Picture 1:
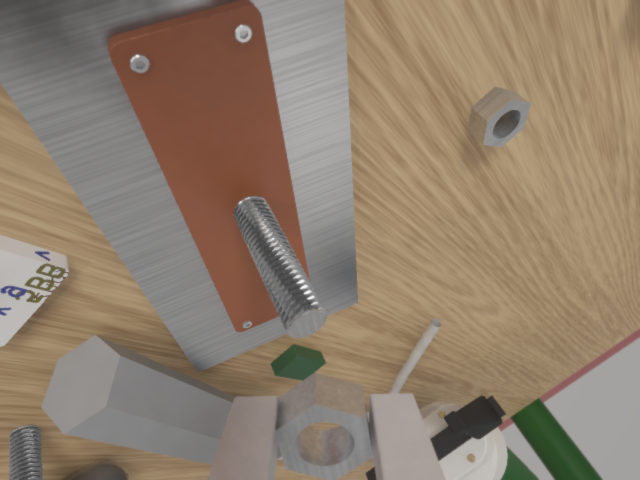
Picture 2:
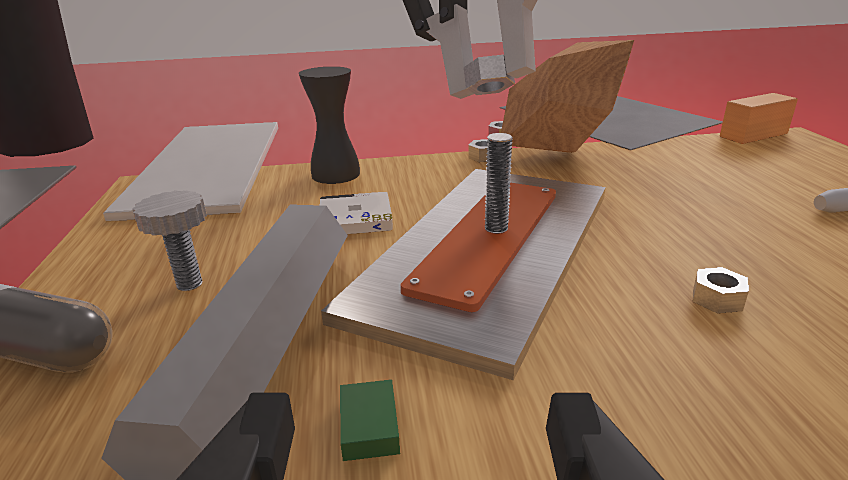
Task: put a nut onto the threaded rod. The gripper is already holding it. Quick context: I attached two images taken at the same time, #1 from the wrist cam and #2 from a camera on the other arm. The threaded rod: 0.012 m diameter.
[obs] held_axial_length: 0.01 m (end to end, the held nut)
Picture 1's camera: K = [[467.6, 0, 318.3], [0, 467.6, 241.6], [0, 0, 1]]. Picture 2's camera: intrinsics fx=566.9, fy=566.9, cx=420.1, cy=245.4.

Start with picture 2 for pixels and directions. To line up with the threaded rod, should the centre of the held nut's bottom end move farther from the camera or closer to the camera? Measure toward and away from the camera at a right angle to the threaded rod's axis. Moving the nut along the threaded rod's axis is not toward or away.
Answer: Closer
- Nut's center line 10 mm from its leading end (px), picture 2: (487, 65)
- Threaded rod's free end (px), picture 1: (307, 325)
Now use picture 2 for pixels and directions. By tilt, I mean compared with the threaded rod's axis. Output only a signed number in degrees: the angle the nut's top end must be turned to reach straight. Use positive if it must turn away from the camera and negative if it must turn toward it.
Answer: -32
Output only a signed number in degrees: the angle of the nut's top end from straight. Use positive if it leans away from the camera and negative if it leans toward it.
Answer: 32
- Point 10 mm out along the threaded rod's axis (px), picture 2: (500, 115)
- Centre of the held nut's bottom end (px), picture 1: (324, 409)
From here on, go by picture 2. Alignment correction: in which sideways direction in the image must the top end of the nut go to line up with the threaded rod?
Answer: Right
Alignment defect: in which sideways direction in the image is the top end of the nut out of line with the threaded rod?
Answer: Left
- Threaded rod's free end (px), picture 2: (499, 136)
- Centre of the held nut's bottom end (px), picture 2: (490, 86)
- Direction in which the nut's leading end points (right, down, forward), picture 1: [0.00, -0.40, 0.92]
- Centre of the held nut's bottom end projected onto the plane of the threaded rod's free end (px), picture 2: (489, 135)
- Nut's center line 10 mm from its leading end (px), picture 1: (324, 443)
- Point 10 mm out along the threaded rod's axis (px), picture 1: (323, 356)
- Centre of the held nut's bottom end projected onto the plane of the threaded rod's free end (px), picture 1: (288, 332)
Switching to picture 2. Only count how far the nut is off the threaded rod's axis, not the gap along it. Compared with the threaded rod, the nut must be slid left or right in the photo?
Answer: Right
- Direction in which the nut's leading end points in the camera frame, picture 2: [0.12, 0.99, -0.08]
